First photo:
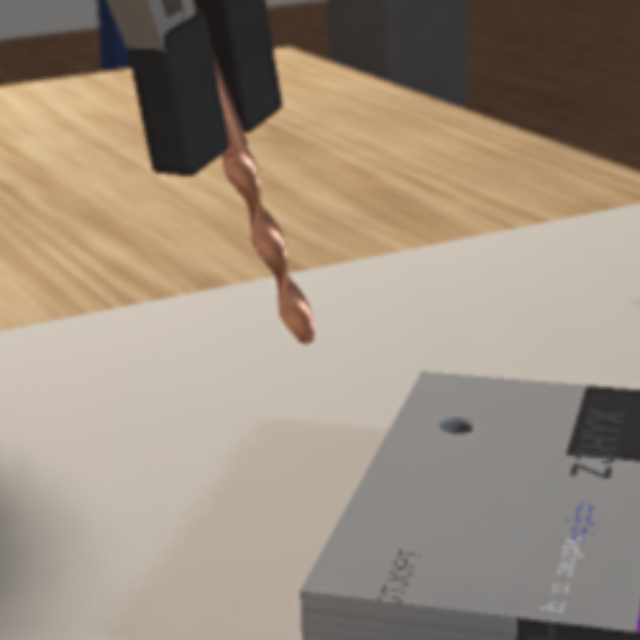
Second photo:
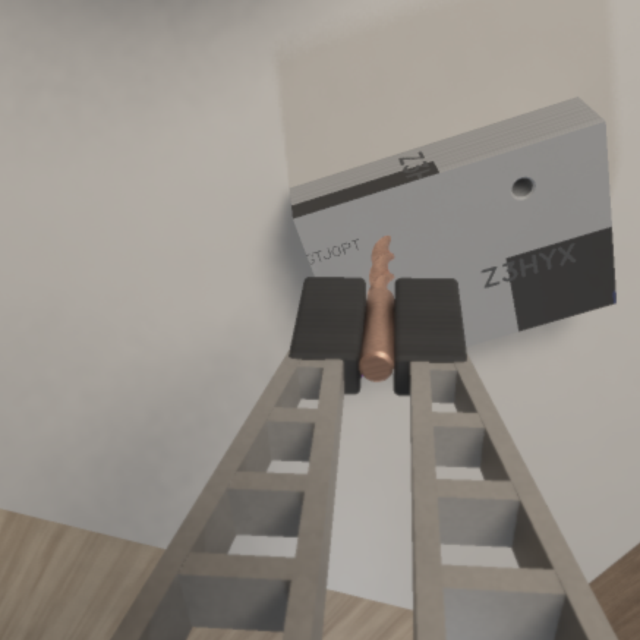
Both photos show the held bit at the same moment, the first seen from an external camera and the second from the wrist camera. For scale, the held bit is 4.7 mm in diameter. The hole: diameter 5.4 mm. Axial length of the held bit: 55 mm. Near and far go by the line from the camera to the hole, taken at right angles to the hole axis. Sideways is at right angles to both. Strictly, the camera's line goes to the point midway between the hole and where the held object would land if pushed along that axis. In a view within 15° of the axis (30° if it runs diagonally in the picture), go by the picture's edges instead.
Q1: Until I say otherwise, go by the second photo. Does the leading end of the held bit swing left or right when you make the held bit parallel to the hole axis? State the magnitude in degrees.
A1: Left, 2 degrees

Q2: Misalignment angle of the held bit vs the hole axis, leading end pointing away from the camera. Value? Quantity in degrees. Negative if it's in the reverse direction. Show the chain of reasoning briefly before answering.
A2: Leading end at [383, 244]
50 mm back along its center line: [377, 350]
If it were straight, that would be at [437, 417]
The difference has a component of 76.3 px towards the camera
At about 5.13 px/mm, that's 76.3 / 5.13 = 14.9 mm
Its tail end leans asin(14.9 / 50) = 17° that way, so its leading end points away from the camera
So: 17

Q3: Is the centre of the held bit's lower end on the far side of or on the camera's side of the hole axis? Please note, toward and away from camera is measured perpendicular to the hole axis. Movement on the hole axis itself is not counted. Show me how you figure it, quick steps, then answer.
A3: The second photo: leading end at [383, 244], hole at [523, 188]
The first photo: leading end at [305, 339], hole at [458, 425]
Let g be the gap along the axis, d the offset away from the second photo's camera, and s the offset to the right in the second photo
s ≈ -33.2 mm
In the second photo it looks -7.0 mm out along the axis: 0.56 g + 0.82 d + 0.14 s = -7.0
In the first photo it looks 12.4 mm out along the axis: 0.91 g + 0.01 d + 0.43 s = 12.4
Solving: g = 29.6 mm, d = -23.1 mm
So: Camera's side

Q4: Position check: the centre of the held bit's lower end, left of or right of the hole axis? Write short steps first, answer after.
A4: Leading end at [383, 244], hole at [523, 188]
Gap along the axis ≈ 29.5 mm
Pushed straight in, it lands at [364, 181]
Its miss has a component of 137.9 px left
Scale that way ≈ 4.16 px/mm
Offset = 137.9 / 4.16 = 33.1 mm
So: Left
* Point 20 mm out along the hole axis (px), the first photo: [457, 316]
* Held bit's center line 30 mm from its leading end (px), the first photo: [235, 154]
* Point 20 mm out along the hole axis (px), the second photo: [551, 228]
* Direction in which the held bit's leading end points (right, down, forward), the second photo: [0.09, -0.37, 0.93]
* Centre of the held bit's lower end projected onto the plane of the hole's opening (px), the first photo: [311, 520]
